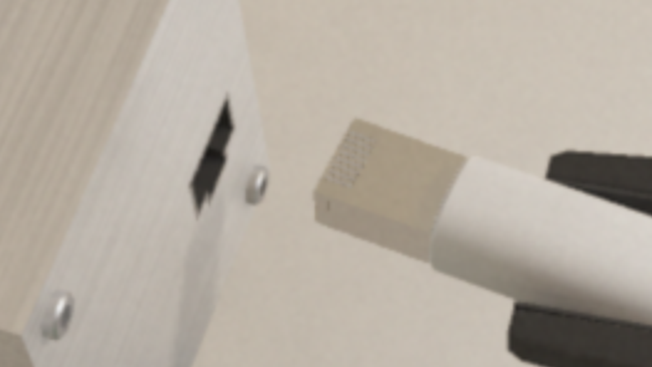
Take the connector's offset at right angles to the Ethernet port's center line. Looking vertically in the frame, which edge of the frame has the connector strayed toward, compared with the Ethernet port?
The top edge

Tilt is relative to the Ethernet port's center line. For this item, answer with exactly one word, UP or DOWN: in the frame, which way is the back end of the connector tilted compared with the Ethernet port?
DOWN

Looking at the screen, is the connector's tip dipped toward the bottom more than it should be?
No
